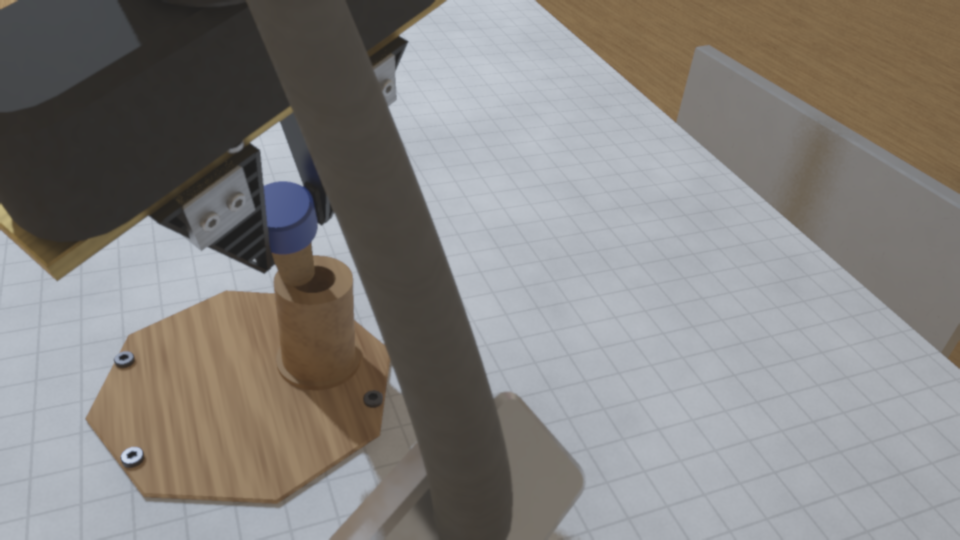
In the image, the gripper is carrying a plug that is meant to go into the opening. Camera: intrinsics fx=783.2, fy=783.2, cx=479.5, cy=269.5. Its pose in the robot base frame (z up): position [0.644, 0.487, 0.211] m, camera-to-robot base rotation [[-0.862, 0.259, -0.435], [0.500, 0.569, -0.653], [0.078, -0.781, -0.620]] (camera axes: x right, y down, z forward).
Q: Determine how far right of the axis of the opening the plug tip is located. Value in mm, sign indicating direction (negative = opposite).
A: -5.2

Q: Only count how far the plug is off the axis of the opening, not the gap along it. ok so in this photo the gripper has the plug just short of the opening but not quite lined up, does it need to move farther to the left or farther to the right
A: farther to the right

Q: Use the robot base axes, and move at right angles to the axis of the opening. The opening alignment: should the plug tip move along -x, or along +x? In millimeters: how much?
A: -x, 4.3 mm

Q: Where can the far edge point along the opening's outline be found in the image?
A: [312, 265]

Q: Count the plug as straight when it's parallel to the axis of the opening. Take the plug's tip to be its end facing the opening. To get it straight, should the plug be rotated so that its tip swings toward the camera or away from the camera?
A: Toward the camera

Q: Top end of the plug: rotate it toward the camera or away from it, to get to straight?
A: Away

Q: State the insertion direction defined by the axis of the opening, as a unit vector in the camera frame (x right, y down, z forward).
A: [-0.08, 0.78, 0.62]

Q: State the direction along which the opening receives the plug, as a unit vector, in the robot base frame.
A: [0.00, 0.00, -1.00]

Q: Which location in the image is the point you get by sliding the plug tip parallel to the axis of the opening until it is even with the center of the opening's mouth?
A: [297, 276]

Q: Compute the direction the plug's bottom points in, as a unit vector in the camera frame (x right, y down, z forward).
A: [-0.04, 0.56, 0.82]

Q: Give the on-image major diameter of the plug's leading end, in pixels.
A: 35 px

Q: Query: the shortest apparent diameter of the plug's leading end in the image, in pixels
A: 28 px

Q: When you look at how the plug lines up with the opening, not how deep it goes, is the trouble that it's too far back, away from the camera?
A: Yes

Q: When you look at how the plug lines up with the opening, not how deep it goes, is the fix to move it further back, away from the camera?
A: No

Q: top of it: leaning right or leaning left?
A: left

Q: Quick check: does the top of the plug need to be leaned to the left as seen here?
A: No.

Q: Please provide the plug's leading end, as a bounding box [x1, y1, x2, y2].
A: [279, 257, 314, 286]

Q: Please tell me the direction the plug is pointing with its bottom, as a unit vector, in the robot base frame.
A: [-0.17, -0.24, -0.95]

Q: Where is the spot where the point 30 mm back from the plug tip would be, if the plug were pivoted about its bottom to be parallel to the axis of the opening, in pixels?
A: [290, 197]

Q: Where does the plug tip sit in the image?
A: [297, 271]

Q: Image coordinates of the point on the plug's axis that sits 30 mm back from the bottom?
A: [282, 216]
